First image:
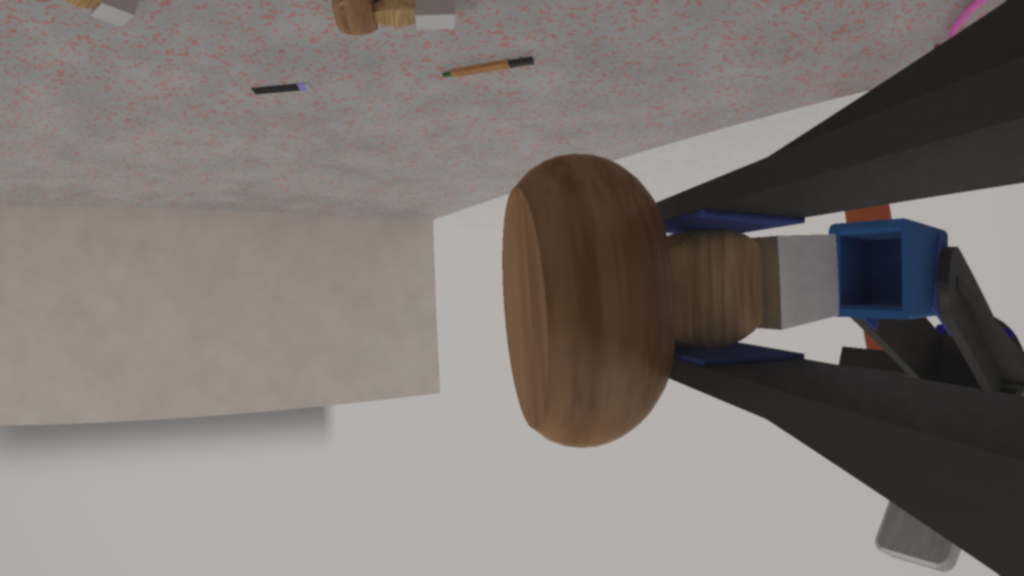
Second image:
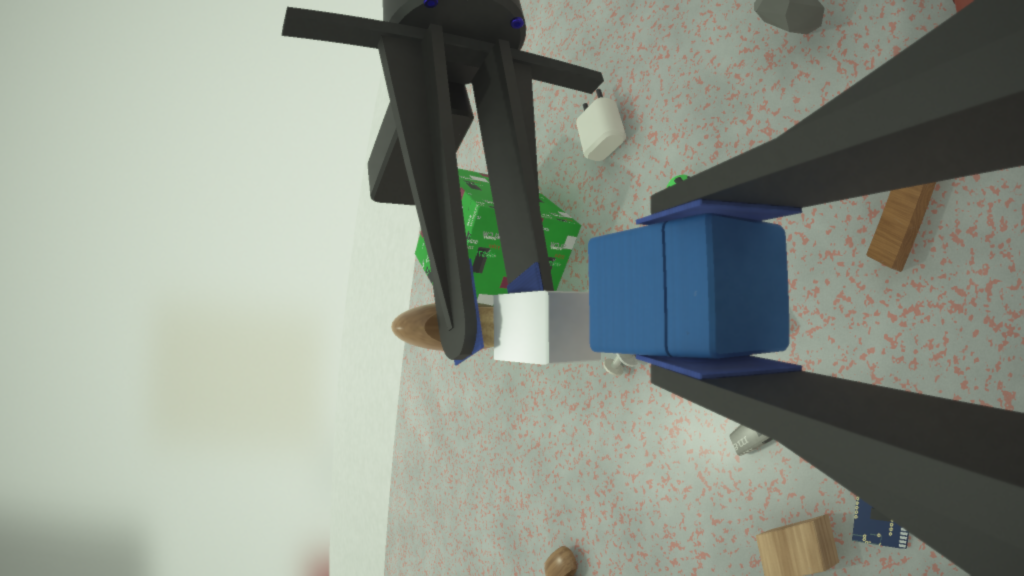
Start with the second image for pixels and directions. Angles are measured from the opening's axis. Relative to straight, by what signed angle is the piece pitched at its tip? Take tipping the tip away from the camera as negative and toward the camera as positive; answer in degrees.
-5°
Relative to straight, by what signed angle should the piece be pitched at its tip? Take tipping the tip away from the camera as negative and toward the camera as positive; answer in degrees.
+5°
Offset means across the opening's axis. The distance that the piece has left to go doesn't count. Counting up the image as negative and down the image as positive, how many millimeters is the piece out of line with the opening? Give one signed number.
+6.6 mm
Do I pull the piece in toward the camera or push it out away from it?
Push it out away from the camera, 1.8 mm.
